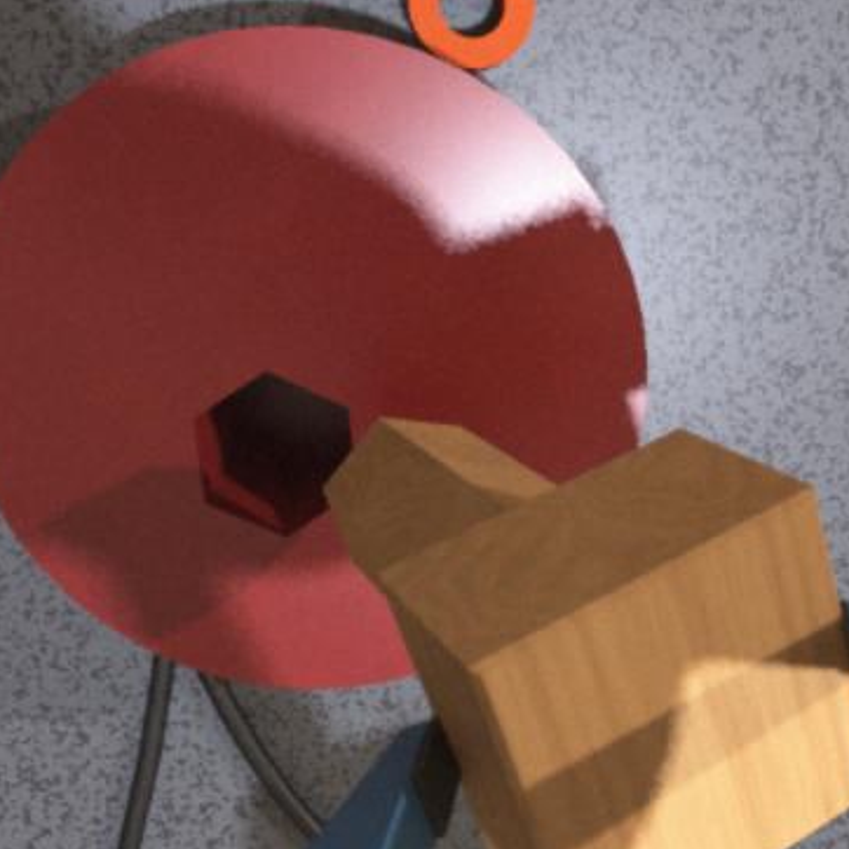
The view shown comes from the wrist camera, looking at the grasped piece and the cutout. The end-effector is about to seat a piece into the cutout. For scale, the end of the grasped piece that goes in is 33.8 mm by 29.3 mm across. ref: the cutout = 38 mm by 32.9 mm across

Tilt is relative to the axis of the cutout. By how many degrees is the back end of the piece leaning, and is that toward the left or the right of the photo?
19.3°, toward the right.
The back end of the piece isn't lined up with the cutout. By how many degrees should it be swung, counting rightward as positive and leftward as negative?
-19.3°
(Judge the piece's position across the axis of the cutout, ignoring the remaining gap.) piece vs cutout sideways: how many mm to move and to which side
27.5 mm, left
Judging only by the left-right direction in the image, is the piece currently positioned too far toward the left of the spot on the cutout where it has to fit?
No
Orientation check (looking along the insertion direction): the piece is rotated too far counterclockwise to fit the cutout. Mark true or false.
True
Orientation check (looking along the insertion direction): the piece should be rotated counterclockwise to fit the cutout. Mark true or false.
False
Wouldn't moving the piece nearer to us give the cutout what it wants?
No
